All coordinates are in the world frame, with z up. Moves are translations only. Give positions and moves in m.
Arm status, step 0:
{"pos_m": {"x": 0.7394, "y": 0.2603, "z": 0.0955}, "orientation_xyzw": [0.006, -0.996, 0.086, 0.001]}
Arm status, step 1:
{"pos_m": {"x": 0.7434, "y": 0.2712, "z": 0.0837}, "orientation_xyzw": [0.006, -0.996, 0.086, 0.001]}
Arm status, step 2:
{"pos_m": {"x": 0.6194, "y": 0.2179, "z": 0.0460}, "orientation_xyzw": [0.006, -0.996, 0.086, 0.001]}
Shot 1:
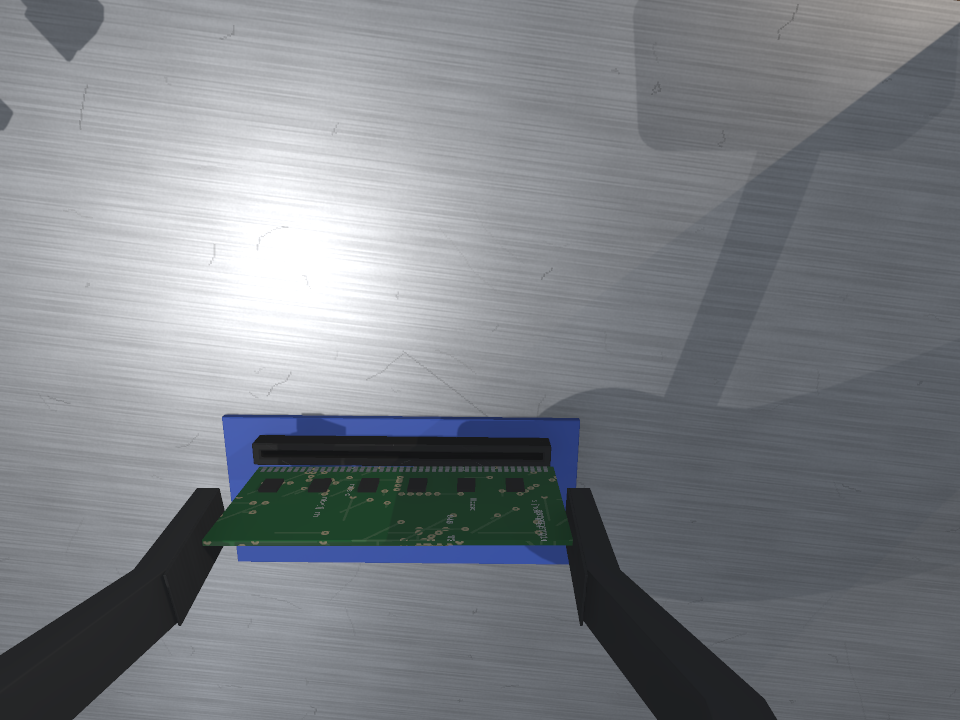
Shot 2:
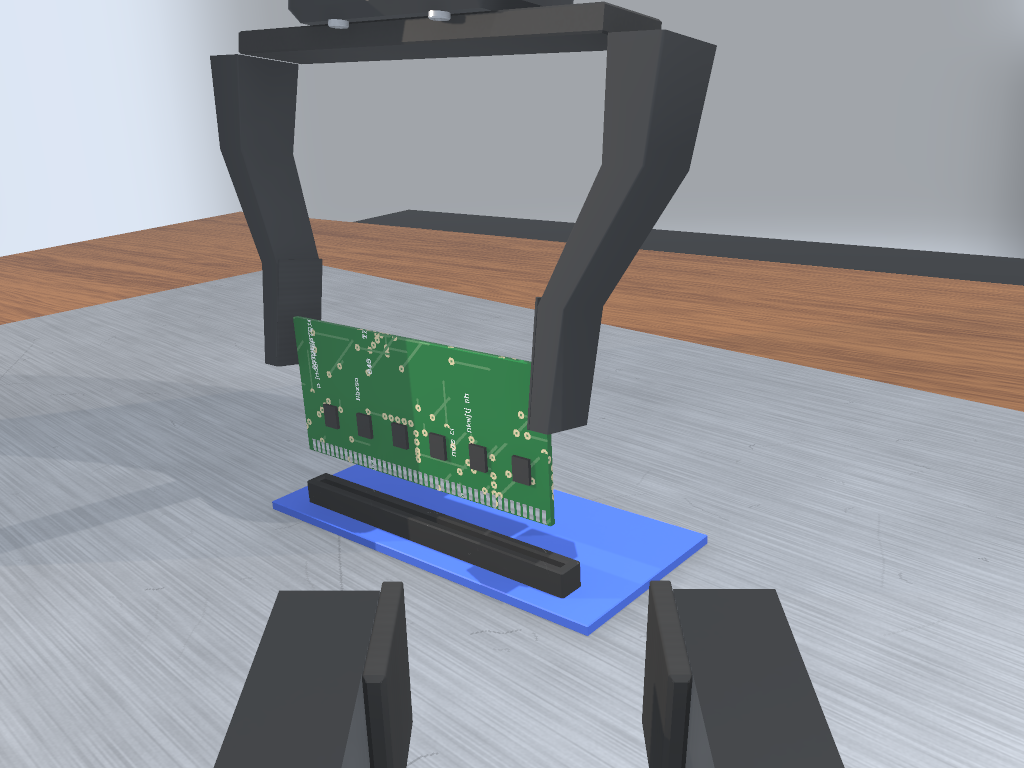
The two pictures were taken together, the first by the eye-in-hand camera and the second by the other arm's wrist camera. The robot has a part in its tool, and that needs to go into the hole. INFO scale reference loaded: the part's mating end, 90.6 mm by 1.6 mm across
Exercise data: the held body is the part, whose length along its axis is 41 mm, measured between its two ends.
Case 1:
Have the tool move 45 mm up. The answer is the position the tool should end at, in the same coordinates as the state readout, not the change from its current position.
{"x": 0.6194, "y": 0.2179, "z": 0.0910}
